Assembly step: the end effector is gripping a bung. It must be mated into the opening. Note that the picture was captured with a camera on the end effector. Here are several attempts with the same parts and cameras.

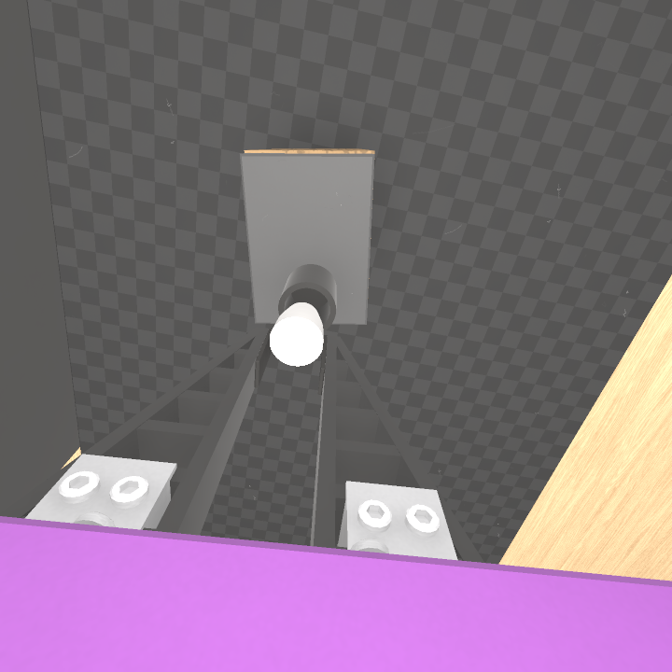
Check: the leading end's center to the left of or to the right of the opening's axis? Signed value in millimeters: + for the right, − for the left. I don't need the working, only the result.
-1.2
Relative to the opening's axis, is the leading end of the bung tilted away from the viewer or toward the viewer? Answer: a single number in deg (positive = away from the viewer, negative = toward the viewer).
2
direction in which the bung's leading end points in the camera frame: [0.02, -0.40, 0.92]

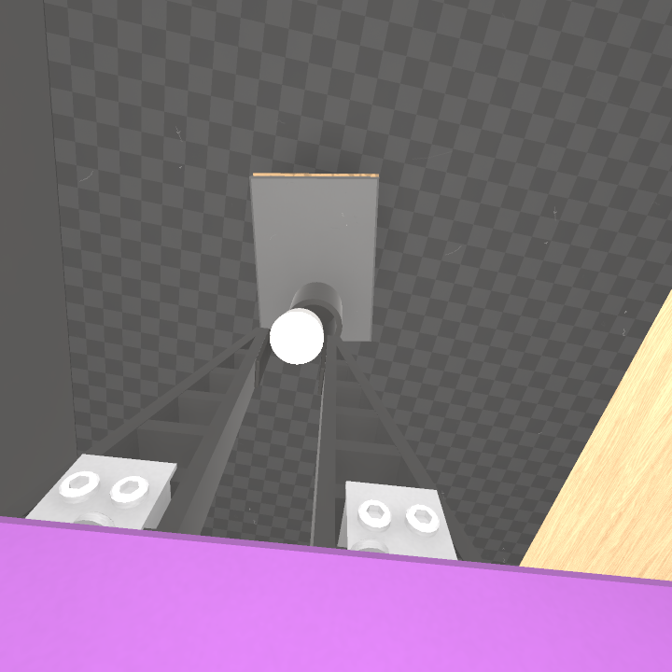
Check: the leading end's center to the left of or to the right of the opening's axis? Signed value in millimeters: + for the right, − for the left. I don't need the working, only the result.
-4.6
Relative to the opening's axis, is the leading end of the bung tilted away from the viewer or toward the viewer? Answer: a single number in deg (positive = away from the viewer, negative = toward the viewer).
10
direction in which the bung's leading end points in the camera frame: [0.01, -0.21, 0.98]

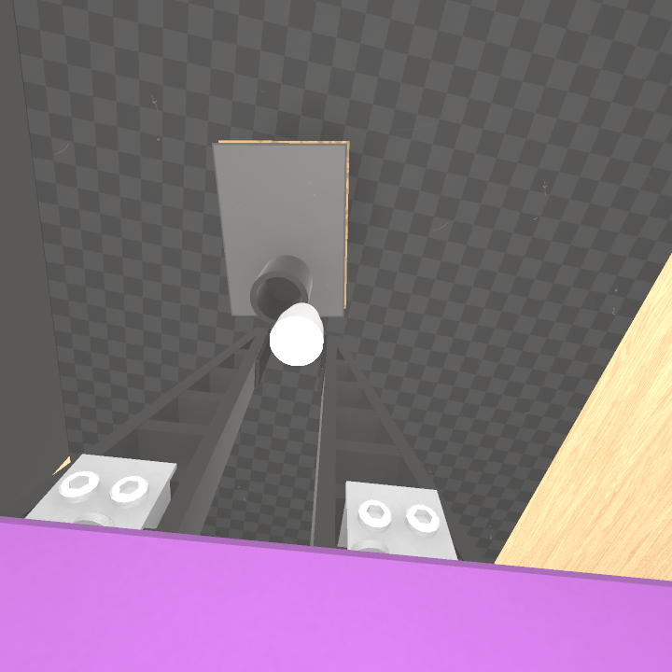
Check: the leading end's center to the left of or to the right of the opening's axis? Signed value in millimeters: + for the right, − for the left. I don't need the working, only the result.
11.1
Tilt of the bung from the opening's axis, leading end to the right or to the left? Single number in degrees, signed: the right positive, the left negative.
1
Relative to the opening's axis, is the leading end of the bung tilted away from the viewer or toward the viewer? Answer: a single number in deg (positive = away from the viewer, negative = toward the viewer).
3
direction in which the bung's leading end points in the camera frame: [0.02, -0.38, 0.92]
